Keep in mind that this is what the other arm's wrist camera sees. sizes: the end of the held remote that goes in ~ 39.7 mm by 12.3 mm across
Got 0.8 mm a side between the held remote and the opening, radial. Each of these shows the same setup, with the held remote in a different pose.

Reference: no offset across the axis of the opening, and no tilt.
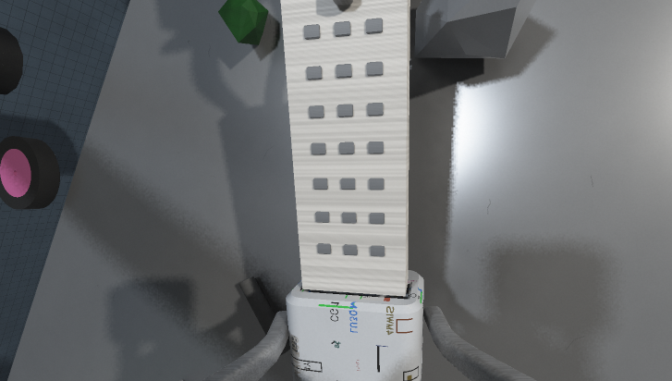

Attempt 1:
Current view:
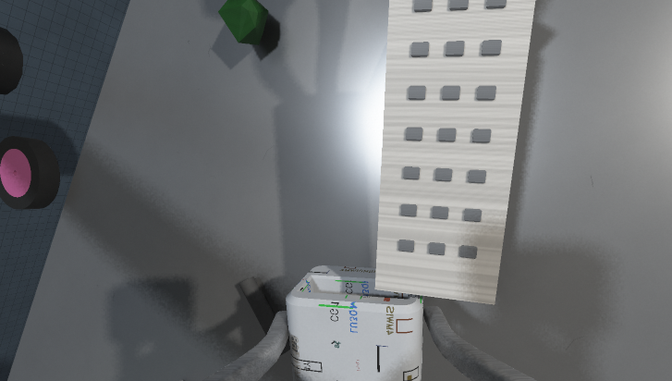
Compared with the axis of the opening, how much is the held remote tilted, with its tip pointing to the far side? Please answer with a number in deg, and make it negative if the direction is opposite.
-2
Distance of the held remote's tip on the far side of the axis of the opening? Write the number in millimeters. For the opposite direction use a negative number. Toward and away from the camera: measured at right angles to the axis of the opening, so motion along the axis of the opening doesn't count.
-9
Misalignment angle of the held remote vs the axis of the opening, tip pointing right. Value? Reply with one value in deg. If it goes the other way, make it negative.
-3
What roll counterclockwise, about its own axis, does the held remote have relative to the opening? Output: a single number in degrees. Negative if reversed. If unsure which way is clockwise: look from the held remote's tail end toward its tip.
-1

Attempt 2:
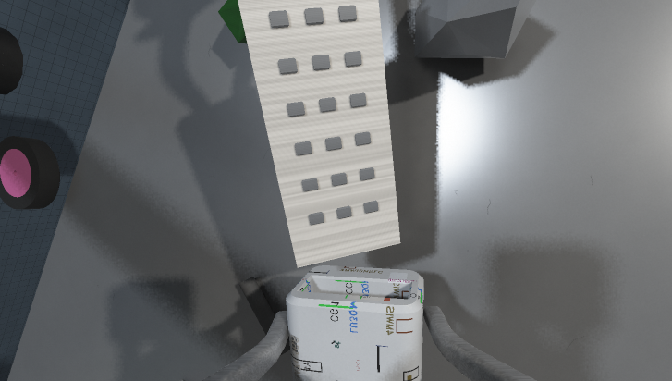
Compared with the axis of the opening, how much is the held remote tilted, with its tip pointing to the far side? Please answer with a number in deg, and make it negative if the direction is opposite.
7
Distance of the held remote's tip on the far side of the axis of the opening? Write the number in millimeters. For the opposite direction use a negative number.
2
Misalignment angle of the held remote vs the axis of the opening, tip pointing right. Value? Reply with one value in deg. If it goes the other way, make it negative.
6
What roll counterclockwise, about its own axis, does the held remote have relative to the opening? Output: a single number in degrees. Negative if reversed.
27
